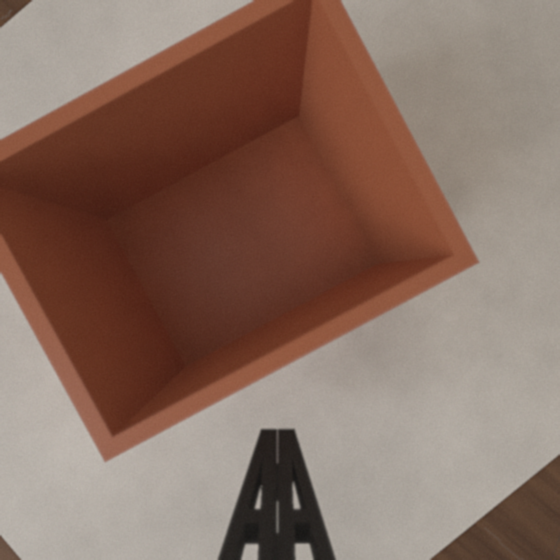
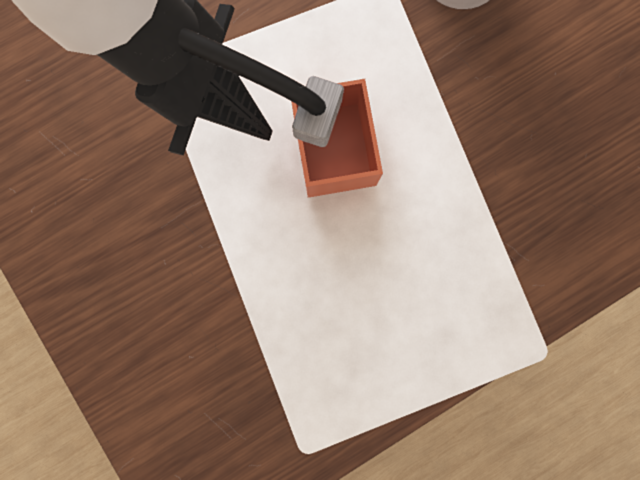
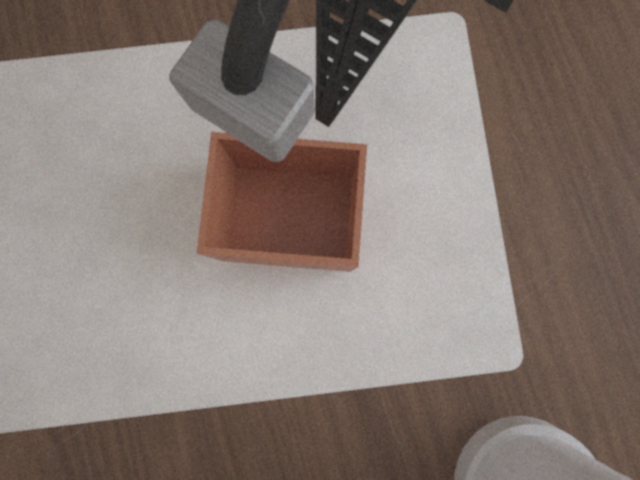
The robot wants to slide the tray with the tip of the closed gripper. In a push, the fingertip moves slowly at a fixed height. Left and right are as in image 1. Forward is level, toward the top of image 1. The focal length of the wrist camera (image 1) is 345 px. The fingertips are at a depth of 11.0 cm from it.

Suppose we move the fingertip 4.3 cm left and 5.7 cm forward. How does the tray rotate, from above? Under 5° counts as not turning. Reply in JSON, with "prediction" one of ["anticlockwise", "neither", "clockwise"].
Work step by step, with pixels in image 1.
The push goes from [277, 437] to [142, 258].
In image 1, it goes mostly up.
The center of mass is at [234, 235].
The push's line passes left of the center of mass.
Pushing up, left of the center of mass, turns it clockwise.
Answer: {"prediction": "clockwise"}
